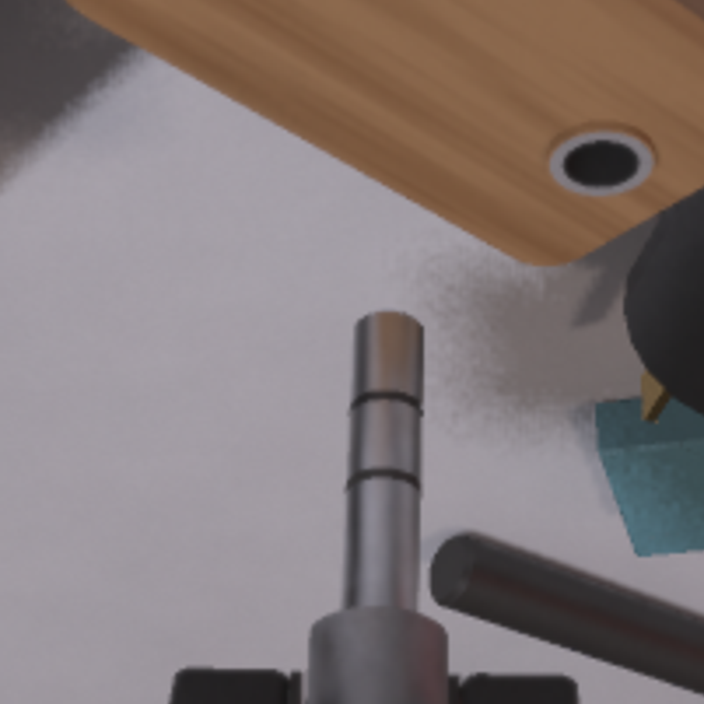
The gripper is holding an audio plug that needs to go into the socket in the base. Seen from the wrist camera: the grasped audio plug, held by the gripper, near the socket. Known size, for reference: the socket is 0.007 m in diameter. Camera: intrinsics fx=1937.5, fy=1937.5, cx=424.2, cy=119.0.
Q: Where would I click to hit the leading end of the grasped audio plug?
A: [389, 322]

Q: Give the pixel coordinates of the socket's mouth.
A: [601, 164]

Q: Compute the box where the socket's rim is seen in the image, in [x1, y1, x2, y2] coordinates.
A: [562, 140, 639, 187]

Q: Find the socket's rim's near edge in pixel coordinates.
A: [602, 140]

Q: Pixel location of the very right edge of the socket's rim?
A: [639, 163]

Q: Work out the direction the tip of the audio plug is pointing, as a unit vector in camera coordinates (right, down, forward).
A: [0.02, -0.77, 0.64]

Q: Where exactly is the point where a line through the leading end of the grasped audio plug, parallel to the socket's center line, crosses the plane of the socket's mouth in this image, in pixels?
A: [392, 214]

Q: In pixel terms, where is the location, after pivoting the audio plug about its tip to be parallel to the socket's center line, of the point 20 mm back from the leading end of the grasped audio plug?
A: [382, 523]

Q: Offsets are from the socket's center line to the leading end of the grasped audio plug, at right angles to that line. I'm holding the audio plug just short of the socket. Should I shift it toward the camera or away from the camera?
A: I should shift it toward the camera.

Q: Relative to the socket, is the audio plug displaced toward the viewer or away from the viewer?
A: Away from the viewer

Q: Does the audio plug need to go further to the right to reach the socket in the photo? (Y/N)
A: Y

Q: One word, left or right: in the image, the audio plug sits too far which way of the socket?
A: left
